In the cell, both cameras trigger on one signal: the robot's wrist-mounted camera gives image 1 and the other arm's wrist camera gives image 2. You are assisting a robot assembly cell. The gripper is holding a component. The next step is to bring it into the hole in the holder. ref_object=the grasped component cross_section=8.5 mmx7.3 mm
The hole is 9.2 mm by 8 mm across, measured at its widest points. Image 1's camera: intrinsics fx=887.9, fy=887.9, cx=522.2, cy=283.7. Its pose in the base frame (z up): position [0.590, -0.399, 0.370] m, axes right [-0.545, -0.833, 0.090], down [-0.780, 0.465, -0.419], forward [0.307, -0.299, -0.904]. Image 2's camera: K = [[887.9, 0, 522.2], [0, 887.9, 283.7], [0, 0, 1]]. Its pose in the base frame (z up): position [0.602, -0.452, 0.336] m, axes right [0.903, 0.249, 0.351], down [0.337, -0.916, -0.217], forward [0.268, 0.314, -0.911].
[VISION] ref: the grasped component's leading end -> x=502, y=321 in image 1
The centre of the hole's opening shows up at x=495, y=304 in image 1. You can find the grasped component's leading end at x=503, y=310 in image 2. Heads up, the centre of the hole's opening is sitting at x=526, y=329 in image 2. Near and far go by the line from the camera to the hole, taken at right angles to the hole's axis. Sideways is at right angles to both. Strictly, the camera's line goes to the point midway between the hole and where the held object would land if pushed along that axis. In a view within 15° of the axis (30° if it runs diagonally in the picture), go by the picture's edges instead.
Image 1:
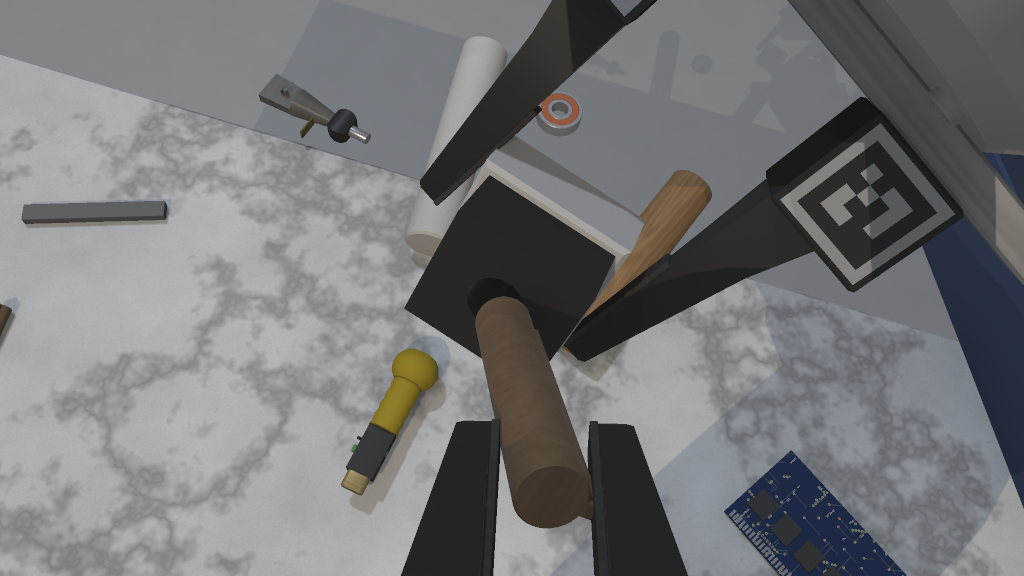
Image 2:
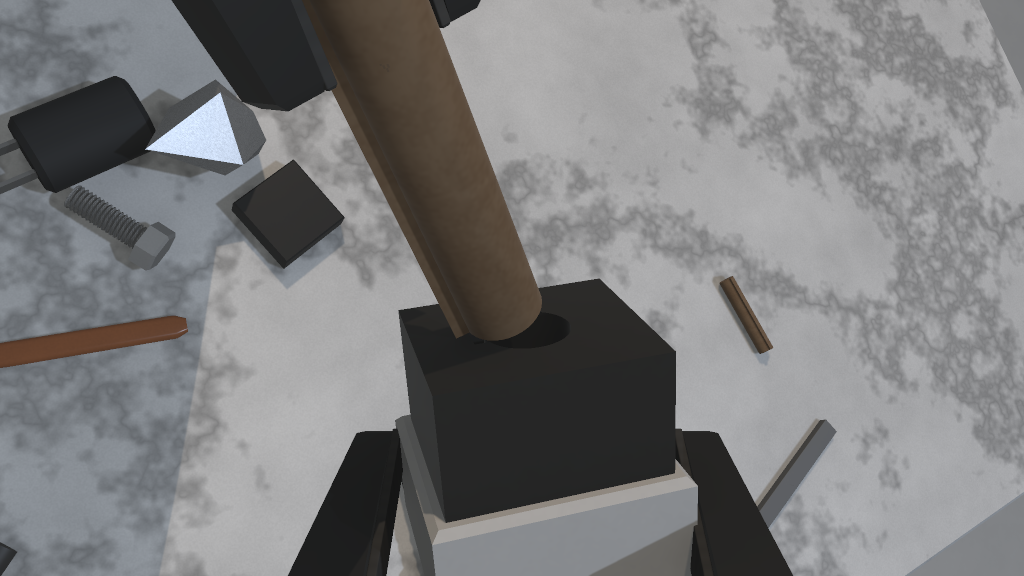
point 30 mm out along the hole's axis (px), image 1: x=401, y=445
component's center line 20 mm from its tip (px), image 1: x=523, y=396
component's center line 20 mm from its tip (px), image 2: x=426, y=133
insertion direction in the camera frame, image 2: [0.06, 0.93, 0.37]
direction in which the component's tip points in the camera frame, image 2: [0.27, 0.67, 0.69]
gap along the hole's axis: 2.1 mm
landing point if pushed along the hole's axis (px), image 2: x=504, y=332
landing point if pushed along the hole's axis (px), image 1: x=507, y=313
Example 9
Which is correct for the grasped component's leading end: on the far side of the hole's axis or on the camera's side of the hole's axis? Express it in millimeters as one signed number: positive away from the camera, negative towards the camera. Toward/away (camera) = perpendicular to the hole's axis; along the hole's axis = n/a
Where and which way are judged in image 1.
0.1
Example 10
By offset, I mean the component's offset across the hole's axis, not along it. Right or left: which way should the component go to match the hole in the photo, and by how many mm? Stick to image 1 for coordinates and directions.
Left, 2.1 mm
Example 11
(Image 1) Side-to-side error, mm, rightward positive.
2.1 mm
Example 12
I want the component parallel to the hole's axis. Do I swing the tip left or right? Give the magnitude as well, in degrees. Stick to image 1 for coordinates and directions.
18.5 degrees right
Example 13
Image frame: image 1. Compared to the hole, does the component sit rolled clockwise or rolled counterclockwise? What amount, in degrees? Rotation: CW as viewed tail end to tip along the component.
0.1 degrees counterclockwise
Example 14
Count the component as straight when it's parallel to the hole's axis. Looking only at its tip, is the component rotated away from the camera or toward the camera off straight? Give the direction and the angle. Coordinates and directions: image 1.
Away from the camera, 19.6°
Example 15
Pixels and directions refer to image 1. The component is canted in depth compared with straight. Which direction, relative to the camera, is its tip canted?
Away from the camera
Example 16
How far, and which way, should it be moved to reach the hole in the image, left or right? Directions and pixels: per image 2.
2.0 mm right
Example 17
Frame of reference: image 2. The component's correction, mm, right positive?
2.0 mm
